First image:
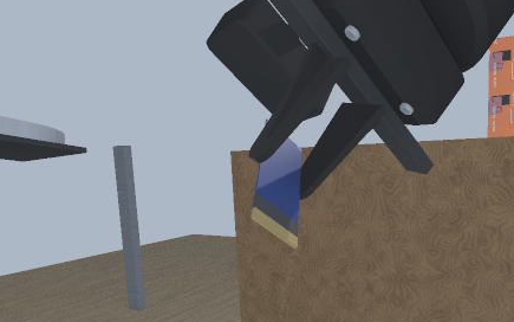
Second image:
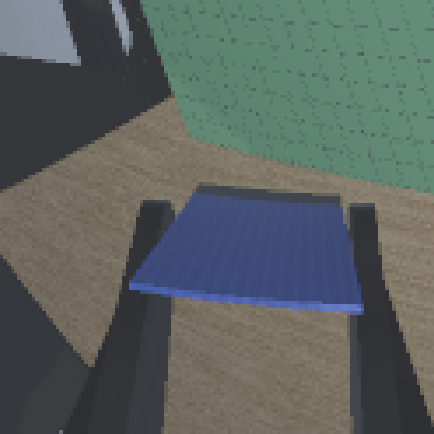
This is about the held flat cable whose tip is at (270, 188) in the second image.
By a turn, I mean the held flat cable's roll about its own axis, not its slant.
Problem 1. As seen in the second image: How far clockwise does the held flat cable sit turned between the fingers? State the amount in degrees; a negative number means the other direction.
4

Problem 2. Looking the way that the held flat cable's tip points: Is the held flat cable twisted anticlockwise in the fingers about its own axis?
No

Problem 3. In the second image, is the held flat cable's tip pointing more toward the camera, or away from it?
Away
